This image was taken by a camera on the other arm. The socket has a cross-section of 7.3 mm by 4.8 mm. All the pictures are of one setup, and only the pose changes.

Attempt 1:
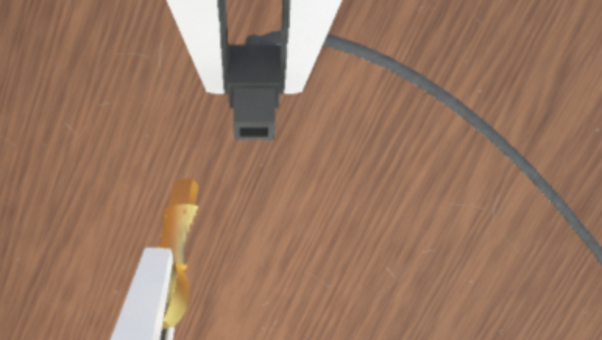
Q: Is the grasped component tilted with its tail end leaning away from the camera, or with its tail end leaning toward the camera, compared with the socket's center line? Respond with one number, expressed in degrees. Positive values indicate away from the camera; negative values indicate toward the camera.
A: -9
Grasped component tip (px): [186, 182]
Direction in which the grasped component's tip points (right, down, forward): [0.11, -0.81, 0.58]

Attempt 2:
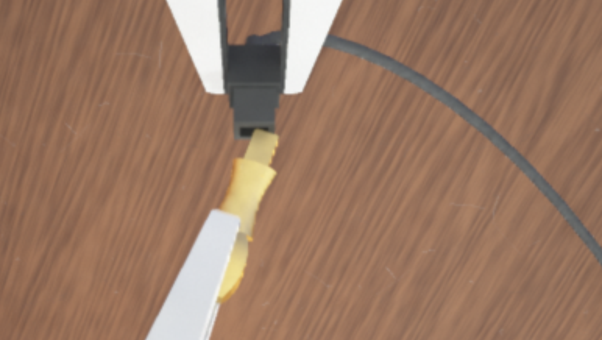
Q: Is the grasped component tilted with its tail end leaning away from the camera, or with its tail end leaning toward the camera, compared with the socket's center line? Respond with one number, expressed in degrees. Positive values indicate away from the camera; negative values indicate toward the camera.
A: -3
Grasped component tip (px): [266, 135]
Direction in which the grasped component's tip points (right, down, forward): [0.31, -0.83, 0.46]

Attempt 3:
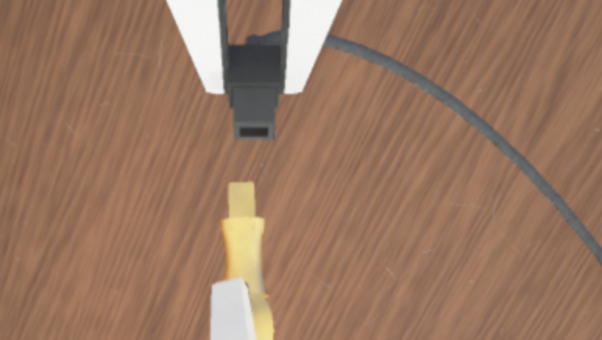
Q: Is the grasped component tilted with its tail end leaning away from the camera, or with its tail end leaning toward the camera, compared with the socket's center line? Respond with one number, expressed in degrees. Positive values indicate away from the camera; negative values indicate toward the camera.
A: -1
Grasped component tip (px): [241, 185]
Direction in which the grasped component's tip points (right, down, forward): [-0.04, -0.89, 0.46]

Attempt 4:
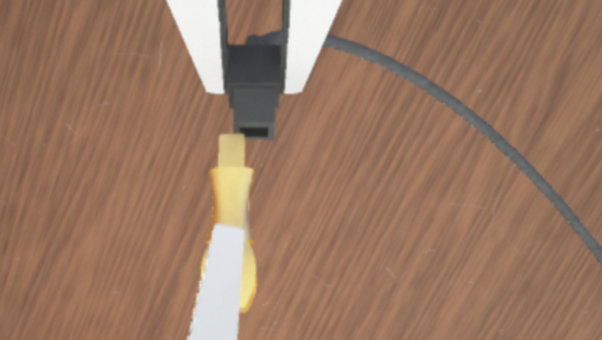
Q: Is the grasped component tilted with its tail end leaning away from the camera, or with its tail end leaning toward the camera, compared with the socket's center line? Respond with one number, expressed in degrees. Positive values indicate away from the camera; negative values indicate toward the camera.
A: 0
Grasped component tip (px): [232, 137]
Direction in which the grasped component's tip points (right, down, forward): [0.00, -0.89, 0.45]

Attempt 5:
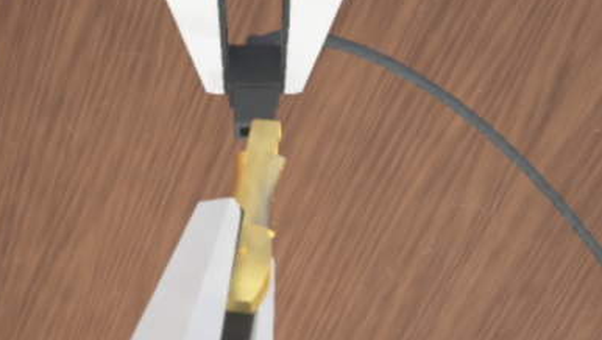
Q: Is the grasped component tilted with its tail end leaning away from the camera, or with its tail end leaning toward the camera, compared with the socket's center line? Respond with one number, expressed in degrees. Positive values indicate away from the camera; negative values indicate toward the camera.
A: -11
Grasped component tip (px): [267, 125]
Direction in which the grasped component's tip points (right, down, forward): [0.16, -0.79, 0.60]

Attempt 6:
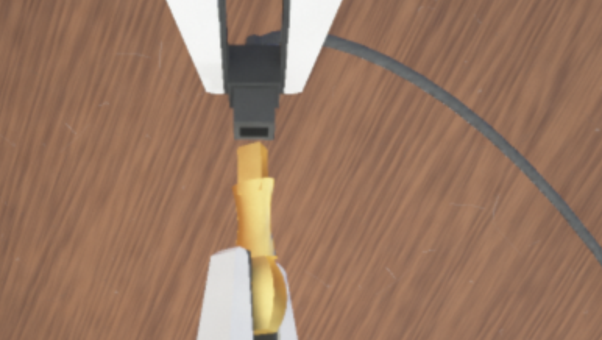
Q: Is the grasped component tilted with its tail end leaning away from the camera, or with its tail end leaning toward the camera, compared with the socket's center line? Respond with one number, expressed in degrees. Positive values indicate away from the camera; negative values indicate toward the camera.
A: 4
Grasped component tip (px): [252, 147]
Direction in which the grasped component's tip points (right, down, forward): [-0.02, -0.92, 0.38]

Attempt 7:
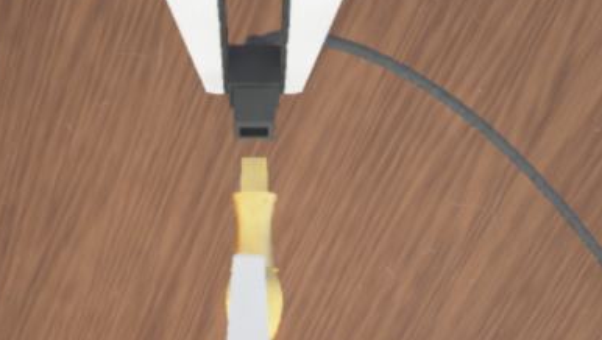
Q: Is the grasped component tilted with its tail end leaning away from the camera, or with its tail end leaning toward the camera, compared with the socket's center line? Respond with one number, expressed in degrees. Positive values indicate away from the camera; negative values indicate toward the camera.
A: 0
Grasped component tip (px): [254, 160]
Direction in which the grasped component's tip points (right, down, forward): [0.00, -0.89, 0.45]

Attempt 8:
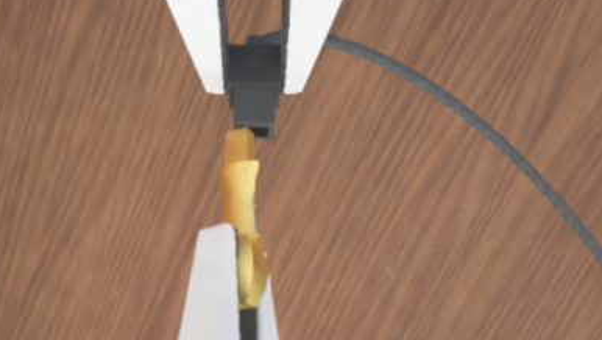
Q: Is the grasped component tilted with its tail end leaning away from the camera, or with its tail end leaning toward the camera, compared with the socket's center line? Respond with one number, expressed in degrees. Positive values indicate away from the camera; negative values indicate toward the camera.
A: 2
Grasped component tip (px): [240, 132]
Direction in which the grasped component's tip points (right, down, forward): [0.01, -0.91, 0.41]
